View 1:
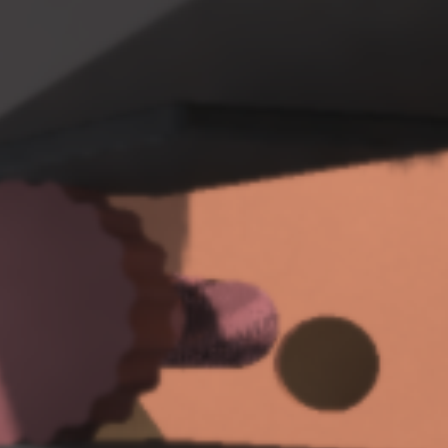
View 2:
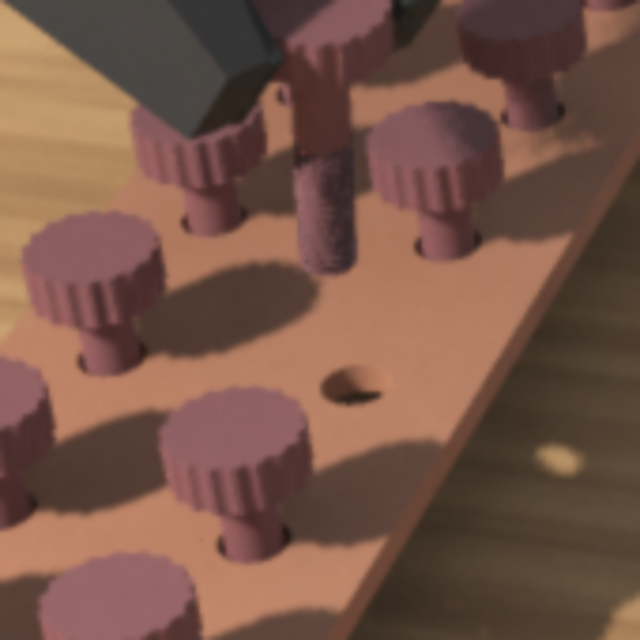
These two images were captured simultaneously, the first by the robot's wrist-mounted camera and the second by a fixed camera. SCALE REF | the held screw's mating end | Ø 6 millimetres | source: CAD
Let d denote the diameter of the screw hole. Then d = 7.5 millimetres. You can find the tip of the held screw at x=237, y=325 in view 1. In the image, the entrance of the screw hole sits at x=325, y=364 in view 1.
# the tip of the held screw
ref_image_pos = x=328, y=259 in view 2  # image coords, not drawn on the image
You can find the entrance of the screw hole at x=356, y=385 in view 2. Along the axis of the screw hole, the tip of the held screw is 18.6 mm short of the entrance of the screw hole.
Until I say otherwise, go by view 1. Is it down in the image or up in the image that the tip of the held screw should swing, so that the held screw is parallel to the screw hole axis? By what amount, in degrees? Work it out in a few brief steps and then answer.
Tip at x=237, y=325
30 mm back along its center line: x=35, y=314
If it were straight, that would be at x=143, y=317
The difference has a component of 4.7 px up in the image
At about 18.77 px/mm, that's 4.7 / 18.77 = 0.3 mm
Its rear end leans asin(0.3 / 30) = 1° that way, so its tip points down in the image
So: up, 1°
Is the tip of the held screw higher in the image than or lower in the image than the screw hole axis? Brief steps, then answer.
Tip at x=237, y=325, screw hole at x=325, y=364
Gap along the axis ≈ 18.6 mm
Pushed straight in, it lands at x=276, y=329
Its miss has a component of 35.7 px up in the image
Scale that way ≈ 13.07 px/mm
Offset = 35.7 / 13.07 = 2.7 mm
So: higher
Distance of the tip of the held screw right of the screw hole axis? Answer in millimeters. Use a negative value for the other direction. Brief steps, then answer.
Tip at x=237, y=325, screw hole at x=325, y=364
Gap along the axis ≈ 18.6 mm
Pushed straight in, it lands at x=276, y=329
Its miss has a component of 49.8 px left
Scale that way ≈ 13.96 px/mm
Offset = 49.8 / 13.96 = 3.6 mm
So: -3.6
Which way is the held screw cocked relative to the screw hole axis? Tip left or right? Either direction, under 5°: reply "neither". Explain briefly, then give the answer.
Tip at x=237, y=325
30 mm back along its center line: x=35, y=314
If it were straight, that would be at x=143, y=317
The difference has a component of 110.6 px left
At about 18.88 px/mm, that's 110.6 / 18.88 = 5.9 mm
Its rear end leans asin(5.9 / 30) = 11° that way, so its tip points right
So: right
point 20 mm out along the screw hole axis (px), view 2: x=329, y=223
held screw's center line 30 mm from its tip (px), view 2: x=317, y=26
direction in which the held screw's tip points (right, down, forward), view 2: [-0.08, 0.70, 0.71]
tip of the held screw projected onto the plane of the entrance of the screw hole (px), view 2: x=353, y=409
